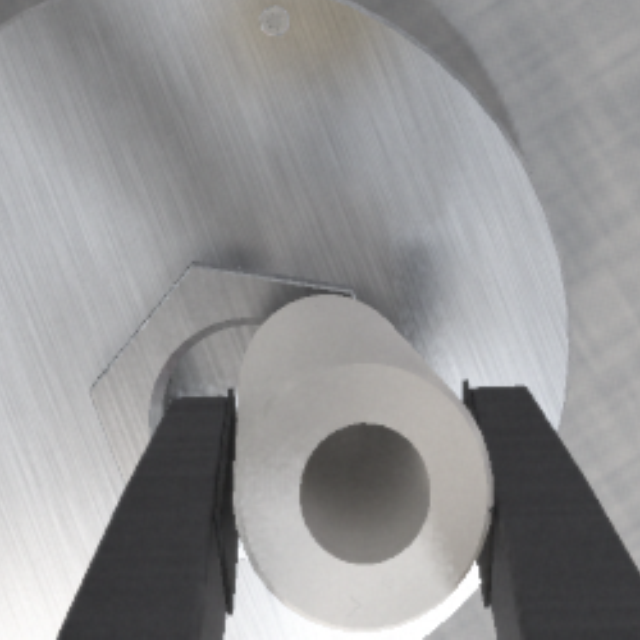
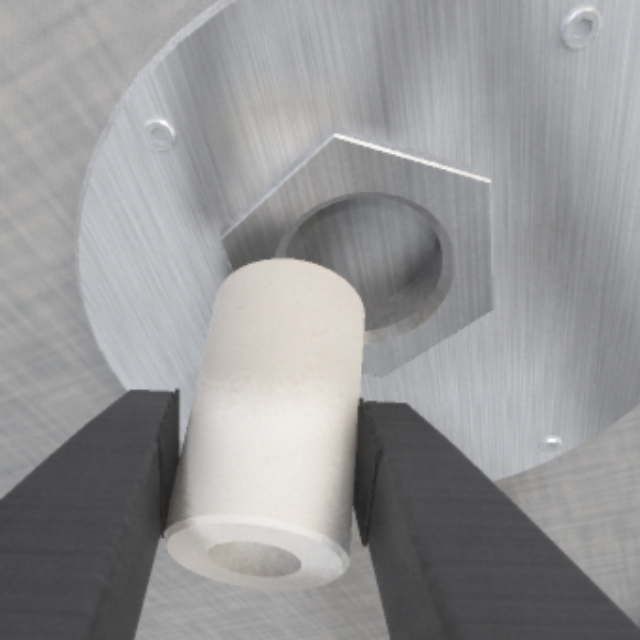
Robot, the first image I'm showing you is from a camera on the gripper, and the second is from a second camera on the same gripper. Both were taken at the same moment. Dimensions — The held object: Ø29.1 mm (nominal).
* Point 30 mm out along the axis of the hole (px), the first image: (236, 516)
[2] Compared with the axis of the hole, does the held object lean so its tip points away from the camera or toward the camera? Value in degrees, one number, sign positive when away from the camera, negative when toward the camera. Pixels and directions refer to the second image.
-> -9
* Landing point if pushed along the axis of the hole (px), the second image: (290, 300)
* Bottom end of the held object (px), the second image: (289, 315)
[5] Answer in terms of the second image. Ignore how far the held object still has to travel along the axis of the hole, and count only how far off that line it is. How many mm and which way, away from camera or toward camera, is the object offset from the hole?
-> 5.2 mm away from the camera.
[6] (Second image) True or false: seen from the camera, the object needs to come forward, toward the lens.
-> True
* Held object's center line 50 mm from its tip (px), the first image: (364, 491)
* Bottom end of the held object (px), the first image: (326, 385)
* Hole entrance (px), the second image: (362, 276)
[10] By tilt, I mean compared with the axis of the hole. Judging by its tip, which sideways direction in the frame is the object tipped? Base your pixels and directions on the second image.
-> Right
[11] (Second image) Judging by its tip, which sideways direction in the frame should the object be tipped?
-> Left
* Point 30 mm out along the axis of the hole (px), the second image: (371, 387)
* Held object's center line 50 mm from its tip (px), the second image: (254, 558)
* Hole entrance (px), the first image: (249, 418)
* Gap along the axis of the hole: 4.6 mm
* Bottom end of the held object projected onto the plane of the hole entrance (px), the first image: (325, 374)
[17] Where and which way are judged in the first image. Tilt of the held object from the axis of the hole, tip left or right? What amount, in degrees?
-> Left, 3°
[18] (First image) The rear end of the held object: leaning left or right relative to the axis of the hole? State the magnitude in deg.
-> Right, 3°
